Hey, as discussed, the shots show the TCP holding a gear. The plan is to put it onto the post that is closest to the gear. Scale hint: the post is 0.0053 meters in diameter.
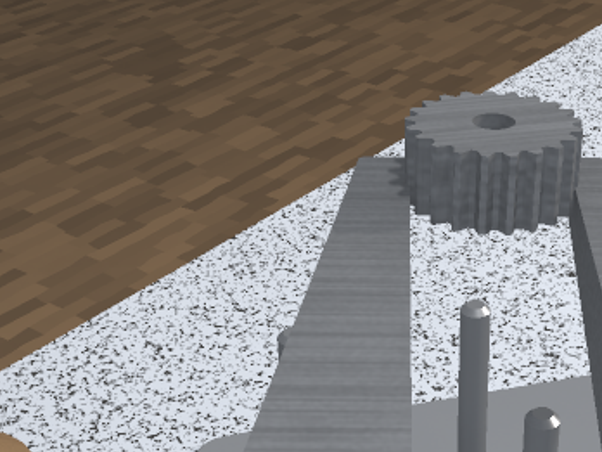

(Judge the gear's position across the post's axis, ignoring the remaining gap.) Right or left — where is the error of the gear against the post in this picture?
Left
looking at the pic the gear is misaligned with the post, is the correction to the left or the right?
to the right
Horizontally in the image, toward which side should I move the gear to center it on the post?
The right.
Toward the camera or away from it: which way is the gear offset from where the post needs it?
Away
